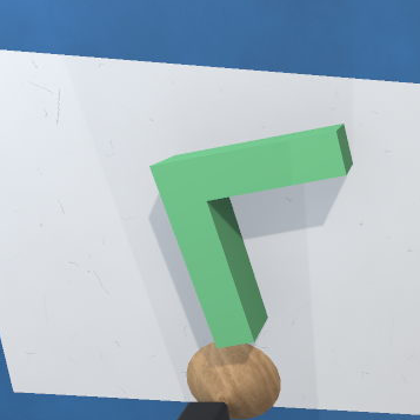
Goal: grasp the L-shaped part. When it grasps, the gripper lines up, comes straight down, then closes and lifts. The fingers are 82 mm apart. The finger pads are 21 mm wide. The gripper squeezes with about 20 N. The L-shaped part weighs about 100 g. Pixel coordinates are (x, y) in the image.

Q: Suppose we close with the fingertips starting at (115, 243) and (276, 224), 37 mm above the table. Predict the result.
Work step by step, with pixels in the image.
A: Way in: clear.
Between the pads: nothing. They close 7 mm short of it.
Answer: The fingers miss it, and close on air.
